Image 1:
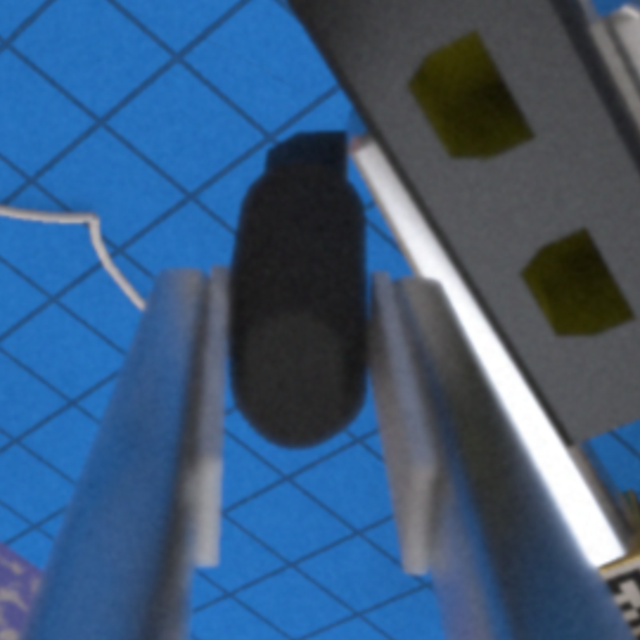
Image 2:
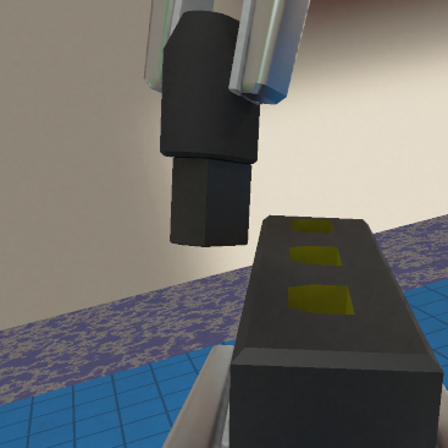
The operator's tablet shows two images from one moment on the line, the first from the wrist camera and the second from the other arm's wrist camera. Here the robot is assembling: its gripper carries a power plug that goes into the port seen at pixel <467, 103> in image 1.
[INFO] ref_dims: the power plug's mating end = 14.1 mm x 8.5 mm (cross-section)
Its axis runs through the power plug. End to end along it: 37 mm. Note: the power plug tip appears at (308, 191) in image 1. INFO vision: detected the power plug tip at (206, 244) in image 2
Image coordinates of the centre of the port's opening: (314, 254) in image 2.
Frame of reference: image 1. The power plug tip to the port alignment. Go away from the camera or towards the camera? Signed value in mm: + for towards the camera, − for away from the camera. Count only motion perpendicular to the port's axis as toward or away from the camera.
7.3
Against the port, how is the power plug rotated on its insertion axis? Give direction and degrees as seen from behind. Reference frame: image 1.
Clockwise 27.3°
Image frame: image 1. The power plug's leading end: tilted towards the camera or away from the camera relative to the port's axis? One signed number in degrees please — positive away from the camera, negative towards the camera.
8.5
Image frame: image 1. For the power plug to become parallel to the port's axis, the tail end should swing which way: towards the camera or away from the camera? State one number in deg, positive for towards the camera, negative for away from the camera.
-8.5
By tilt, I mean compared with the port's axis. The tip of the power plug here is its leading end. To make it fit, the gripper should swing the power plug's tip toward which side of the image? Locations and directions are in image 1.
Left
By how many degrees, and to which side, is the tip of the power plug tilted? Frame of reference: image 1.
2.1° to the right
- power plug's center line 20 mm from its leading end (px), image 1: (301, 281)
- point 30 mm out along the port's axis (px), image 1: (508, 277)
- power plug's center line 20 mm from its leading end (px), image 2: (211, 127)
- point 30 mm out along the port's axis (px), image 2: (323, 77)
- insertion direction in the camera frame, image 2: [-0.05, 0.96, 0.29]
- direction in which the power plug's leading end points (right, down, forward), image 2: [-0.06, 0.99, 0.14]
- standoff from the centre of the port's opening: 1.2 mm
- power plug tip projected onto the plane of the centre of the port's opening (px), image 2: (206, 250)
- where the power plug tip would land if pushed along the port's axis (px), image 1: (308, 185)
